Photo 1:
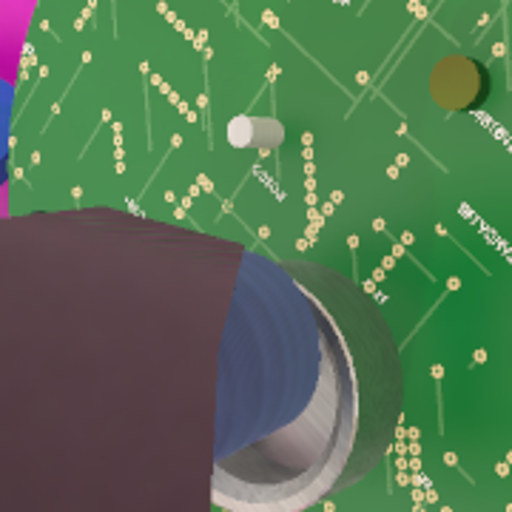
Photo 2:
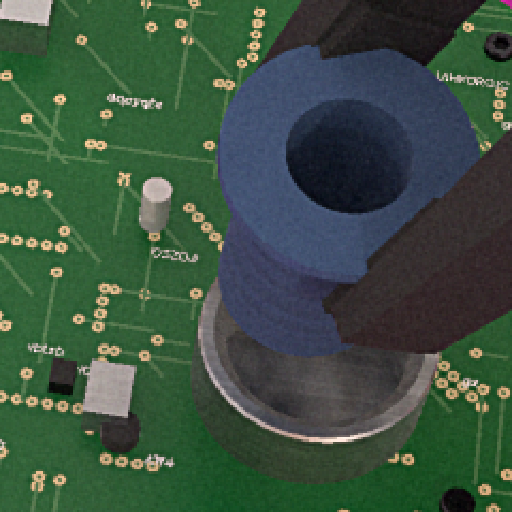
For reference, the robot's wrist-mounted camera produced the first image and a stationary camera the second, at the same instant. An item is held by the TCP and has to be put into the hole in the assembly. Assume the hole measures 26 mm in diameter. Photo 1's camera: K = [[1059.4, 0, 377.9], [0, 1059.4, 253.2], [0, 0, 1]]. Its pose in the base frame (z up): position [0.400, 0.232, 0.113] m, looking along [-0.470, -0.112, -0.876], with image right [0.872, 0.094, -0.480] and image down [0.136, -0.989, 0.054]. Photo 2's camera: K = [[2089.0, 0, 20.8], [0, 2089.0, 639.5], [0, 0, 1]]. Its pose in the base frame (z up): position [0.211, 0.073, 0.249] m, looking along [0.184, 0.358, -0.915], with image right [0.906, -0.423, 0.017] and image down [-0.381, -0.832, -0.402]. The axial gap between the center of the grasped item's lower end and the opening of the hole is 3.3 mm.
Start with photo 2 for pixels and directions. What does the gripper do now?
Swing the item's tail end 3° to the left and 6° away from the viewer, pivoting on its leading end. Shift the item 0.004 m to the right and 0.006 m toward the viewer. Then guide it straight in.
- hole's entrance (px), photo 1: (246, 392)
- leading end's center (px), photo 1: (242, 341)
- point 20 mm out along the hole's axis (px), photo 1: (145, 421)
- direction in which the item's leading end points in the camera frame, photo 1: [0.51, -0.17, 0.84]
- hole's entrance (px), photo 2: (319, 334)
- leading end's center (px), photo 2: (304, 277)
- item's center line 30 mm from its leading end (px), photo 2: (344, 169)
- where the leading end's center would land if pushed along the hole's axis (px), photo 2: (301, 290)
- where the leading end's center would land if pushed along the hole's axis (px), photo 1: (257, 338)
